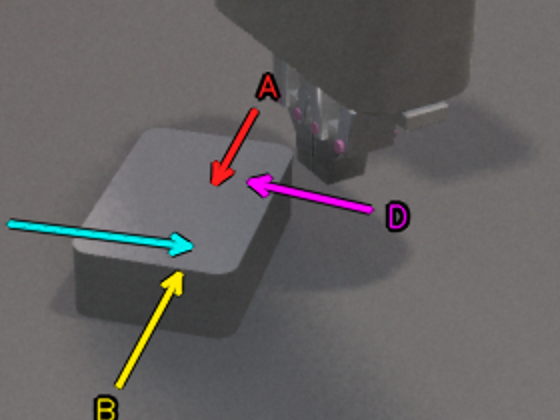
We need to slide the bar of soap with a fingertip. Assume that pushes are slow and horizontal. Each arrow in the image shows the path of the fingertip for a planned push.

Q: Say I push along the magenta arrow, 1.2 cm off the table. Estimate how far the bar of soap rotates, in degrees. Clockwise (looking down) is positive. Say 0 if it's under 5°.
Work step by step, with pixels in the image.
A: The push goes from [369, 209] to [251, 182].
In the image, it goes mostly left.
The center of mass is at [187, 227].
The push's line passes above the center of mass.
Pushing left, above the center of mass, turns it counterclockwise.
Answer: -28
